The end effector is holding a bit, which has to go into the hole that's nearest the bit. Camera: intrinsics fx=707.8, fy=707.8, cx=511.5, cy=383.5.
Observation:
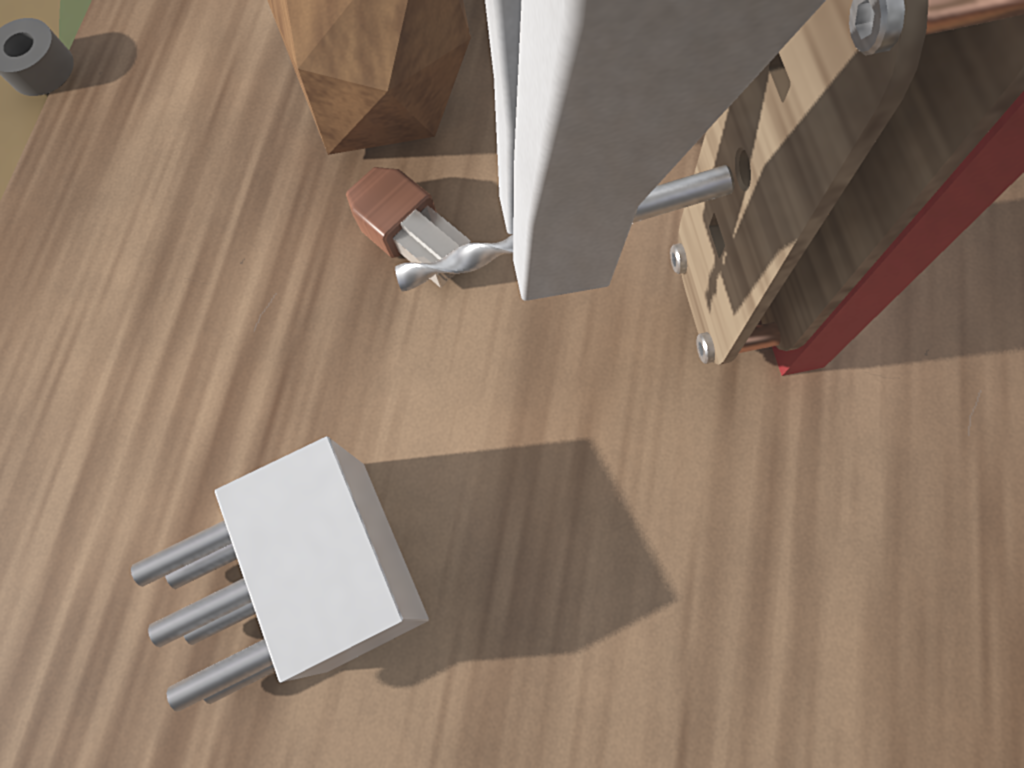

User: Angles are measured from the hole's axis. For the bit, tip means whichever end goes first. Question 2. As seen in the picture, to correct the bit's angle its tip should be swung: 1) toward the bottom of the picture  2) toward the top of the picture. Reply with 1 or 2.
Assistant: 1
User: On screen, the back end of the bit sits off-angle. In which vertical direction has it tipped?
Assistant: Down
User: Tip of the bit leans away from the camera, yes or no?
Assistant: No
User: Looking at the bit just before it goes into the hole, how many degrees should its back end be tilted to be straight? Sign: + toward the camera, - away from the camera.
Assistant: +7°
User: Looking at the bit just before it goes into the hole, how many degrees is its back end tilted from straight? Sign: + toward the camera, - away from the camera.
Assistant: -7°
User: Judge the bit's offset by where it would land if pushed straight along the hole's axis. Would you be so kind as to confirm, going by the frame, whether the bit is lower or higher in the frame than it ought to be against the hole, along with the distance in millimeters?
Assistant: Lower, 1.0 mm
